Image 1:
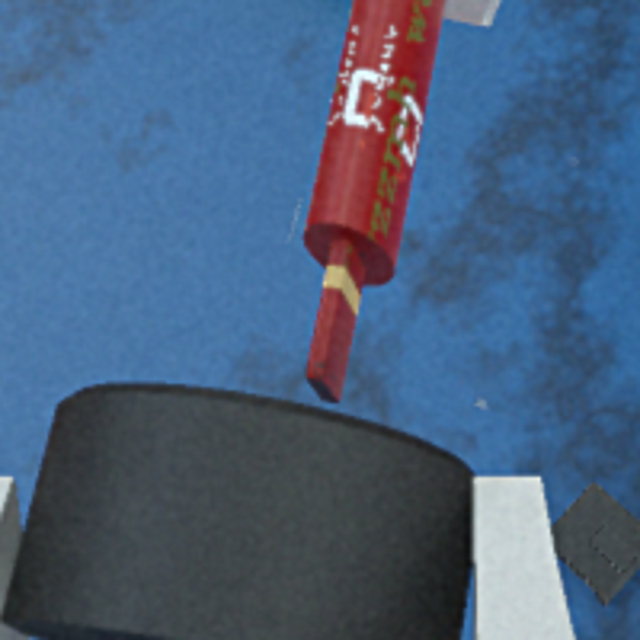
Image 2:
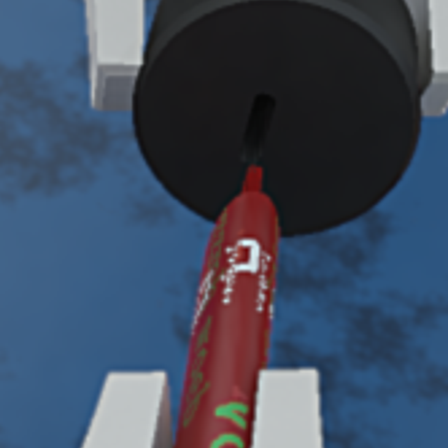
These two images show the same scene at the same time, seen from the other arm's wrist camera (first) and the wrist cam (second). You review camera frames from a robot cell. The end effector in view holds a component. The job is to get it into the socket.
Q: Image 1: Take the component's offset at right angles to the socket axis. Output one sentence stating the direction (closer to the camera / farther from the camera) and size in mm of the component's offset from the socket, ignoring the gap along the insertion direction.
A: The component is 5.1 mm farther from the camera.
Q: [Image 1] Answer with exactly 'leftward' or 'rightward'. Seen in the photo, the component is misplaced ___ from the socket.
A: rightward
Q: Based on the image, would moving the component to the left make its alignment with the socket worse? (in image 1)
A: No
